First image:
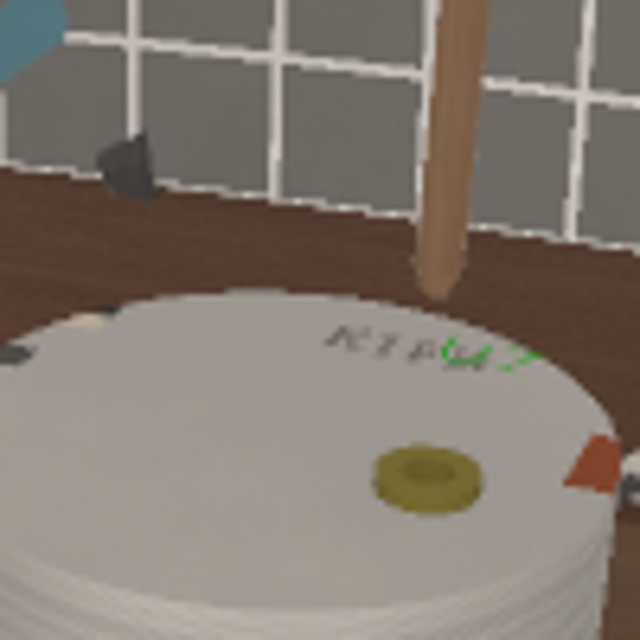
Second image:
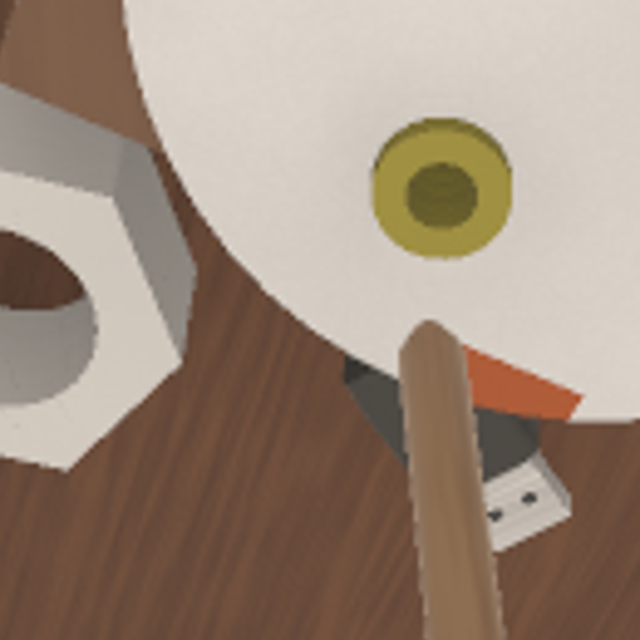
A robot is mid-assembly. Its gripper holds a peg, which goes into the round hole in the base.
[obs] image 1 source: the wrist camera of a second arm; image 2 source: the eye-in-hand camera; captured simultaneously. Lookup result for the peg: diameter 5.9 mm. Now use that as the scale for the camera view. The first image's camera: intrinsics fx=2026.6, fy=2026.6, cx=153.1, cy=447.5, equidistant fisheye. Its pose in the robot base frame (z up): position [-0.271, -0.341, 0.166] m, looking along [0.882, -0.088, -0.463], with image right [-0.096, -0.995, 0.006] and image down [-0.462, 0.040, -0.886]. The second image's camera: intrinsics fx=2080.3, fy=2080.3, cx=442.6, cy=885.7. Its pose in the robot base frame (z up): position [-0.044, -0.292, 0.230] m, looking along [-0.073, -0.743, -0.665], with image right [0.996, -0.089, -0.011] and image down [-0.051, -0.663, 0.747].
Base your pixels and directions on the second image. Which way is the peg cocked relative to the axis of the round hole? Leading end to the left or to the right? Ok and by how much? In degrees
Left, 5°
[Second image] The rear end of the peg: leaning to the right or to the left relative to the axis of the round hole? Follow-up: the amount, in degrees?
Right, 5°
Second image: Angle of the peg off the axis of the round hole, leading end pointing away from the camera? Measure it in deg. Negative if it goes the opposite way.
-3
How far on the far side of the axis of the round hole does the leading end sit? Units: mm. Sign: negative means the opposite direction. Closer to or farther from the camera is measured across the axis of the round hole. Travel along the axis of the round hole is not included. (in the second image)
-1
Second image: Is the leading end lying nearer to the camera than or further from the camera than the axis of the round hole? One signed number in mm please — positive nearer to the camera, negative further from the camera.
1
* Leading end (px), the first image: (435, 293)
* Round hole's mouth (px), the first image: (428, 471)
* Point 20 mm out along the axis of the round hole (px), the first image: (439, 324)
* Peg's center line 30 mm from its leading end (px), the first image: (460, 45)
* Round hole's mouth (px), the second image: (441, 196)
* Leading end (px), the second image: (428, 333)
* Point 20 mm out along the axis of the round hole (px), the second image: (439, 314)
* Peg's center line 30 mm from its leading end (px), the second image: (457, 565)
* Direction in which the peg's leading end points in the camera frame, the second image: [-0.08, -0.78, 0.62]
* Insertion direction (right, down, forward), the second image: [0.01, -0.75, 0.67]
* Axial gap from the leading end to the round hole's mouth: 24 mm
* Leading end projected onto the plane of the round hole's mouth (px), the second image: (432, 188)
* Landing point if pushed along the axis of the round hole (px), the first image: (422, 474)
